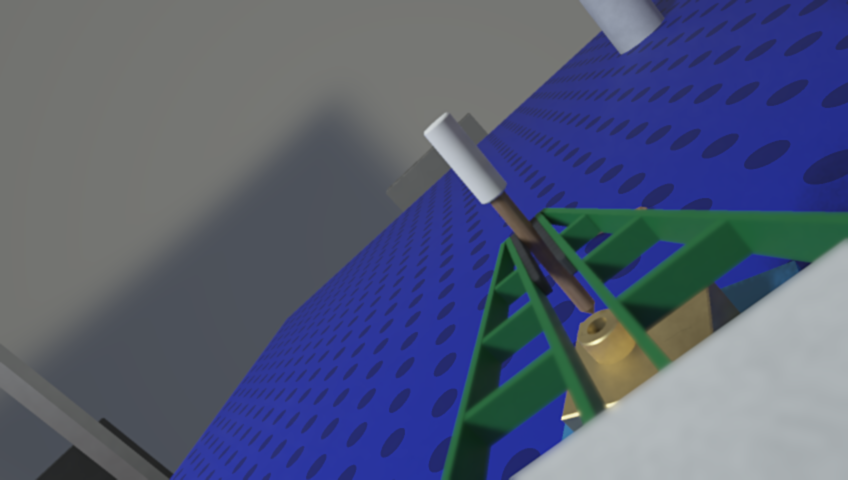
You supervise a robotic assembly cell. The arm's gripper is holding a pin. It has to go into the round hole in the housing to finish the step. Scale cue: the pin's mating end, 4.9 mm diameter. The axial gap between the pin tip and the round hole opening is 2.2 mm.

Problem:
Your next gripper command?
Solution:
Tilt the pin's upper end 2° left and 3° away from the camera, pivoting on its lower end. Shift the pin 1.8 mm left and 2.9 mm toward the camera. Then slide it straight in.
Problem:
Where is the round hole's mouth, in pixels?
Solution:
(596, 325)
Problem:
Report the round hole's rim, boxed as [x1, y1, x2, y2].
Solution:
[586, 317, 606, 334]
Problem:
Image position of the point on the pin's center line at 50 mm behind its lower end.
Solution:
(482, 179)
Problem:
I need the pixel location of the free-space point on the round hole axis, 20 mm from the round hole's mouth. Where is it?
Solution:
(550, 275)
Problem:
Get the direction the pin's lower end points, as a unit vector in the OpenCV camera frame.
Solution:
[0.65, 0.73, 0.22]
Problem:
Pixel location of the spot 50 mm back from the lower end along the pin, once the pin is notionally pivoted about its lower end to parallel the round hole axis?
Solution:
(475, 183)
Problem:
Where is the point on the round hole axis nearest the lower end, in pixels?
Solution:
(591, 320)
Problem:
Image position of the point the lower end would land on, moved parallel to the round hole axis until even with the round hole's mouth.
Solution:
(597, 317)
